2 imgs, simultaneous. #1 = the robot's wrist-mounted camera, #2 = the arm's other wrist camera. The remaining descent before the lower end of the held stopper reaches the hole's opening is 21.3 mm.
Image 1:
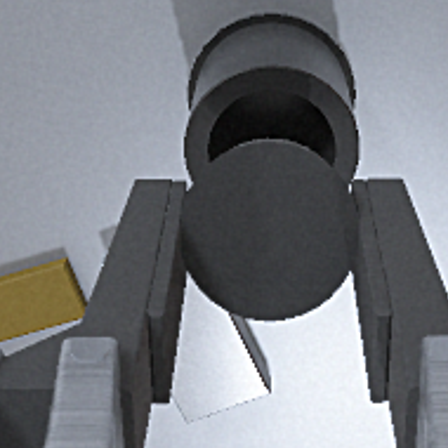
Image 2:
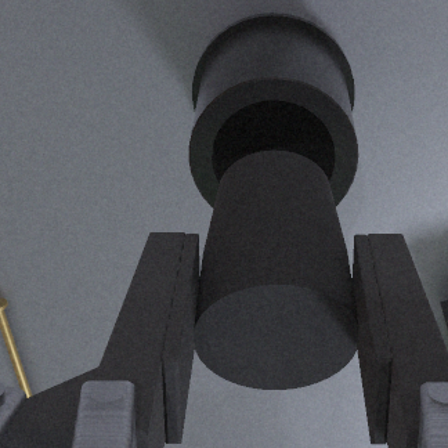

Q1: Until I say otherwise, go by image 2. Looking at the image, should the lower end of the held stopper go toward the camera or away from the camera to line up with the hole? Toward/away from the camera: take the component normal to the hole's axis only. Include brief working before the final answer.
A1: Image 2: leading end at [274, 193], hole at [273, 158]
Image 1: leading end at [271, 201], hole at [271, 150]
Let g be the gap along the axis, d the offset away from image 2's camera, and s the offset to the right in image 2
s ≈ 0.1 mm
In image 2 it looks 6.8 mm out along the axis: 0.42 g + 0.91 d = 6.8
In image 1 it looks 9.5 mm out along the axis: 0.35 g - 0.94 d + 0.01 s = 9.5
Solving: g = 21.1 mm, d = -2.3 mm
Final answer: away
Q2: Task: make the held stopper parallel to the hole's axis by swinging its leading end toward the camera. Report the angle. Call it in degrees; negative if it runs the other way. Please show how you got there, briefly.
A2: If it were straight, the held stopper would be seen about 27° from end-on
It's seen about 42° from end-on
Its tail end leans 42 - 27 = 15° away from the camera, so its leading end points toward the camera
Final answer: -15
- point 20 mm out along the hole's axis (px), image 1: [272, 187]
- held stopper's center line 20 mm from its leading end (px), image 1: [270, 216]
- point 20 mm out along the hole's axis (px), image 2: [273, 200]
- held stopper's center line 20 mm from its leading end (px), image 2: [275, 268]
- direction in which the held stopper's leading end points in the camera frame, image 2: [-0.02, -0.70, 0.72]
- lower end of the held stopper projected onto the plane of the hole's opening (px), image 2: [274, 148]
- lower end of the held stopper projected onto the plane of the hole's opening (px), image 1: [271, 161]
